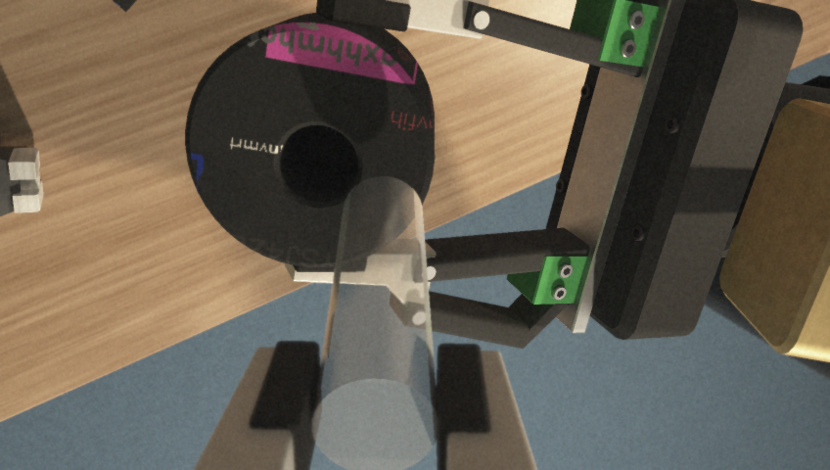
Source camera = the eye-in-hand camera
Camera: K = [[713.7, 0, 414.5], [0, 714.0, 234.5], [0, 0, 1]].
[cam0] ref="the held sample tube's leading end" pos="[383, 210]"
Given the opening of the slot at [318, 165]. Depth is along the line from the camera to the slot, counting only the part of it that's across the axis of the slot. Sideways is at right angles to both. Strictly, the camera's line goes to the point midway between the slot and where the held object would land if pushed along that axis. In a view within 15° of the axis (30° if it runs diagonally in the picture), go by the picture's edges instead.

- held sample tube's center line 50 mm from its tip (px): [378, 339]
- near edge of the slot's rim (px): [330, 128]
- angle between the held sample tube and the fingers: 6°
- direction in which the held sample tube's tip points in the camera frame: [-0.02, -0.47, 0.88]
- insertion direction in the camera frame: [0.02, -0.35, 0.93]
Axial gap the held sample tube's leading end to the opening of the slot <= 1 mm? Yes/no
no
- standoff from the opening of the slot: 8.6 mm
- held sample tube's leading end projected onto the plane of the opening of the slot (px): [385, 199]
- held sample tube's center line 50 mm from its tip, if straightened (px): [363, 306]
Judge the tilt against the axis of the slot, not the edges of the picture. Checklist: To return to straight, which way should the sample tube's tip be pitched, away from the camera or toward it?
The tip should be pitched 6° away from the camera.
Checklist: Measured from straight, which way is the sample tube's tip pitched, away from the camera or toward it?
The tip is pitched 6° toward the camera.
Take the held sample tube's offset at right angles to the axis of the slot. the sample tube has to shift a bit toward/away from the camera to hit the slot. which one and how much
toward, 2.0 mm
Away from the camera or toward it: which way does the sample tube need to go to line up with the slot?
toward
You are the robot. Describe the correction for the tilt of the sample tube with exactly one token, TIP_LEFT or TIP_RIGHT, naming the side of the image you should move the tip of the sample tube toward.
TIP_RIGHT
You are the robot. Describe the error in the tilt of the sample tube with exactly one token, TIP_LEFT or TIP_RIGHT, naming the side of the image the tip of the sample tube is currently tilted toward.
TIP_LEFT
